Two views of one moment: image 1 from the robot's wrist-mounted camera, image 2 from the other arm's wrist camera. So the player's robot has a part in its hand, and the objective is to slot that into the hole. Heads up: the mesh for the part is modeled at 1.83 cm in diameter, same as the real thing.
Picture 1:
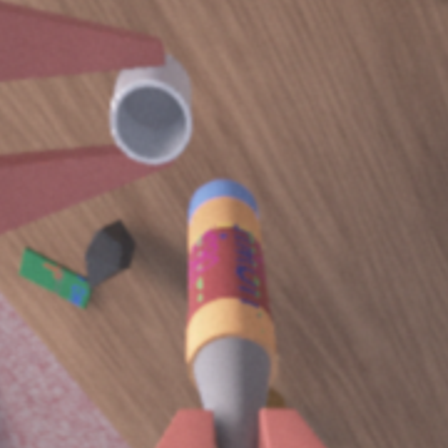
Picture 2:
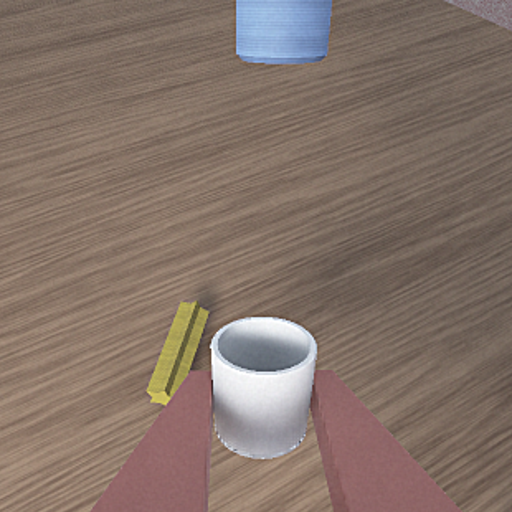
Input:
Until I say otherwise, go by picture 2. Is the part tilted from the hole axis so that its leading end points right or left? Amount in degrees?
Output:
right, 0.4 degrees

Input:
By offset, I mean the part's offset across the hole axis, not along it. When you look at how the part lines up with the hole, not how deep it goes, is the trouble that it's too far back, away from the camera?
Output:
Yes

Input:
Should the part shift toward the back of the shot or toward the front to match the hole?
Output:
Toward the front

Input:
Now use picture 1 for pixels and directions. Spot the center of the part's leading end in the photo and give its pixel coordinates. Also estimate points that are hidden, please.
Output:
(223, 211)

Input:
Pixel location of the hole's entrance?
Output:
(151, 124)

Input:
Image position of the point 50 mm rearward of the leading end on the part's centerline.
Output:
(230, 320)

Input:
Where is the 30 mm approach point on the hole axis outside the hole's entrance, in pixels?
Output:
(146, 164)

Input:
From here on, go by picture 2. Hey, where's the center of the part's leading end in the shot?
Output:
(281, 59)

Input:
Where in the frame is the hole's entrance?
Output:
(263, 343)

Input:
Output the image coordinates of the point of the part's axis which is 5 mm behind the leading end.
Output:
(282, 28)

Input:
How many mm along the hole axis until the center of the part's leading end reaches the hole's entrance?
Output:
55 mm

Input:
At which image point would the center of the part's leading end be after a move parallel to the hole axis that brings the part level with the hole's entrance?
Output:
(270, 300)

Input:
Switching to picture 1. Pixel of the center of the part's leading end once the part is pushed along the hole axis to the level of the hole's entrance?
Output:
(218, 129)

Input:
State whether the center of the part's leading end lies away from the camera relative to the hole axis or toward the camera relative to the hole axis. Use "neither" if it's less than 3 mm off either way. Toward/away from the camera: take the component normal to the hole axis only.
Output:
neither

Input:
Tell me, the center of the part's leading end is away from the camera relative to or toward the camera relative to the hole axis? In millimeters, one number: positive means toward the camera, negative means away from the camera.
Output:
-1
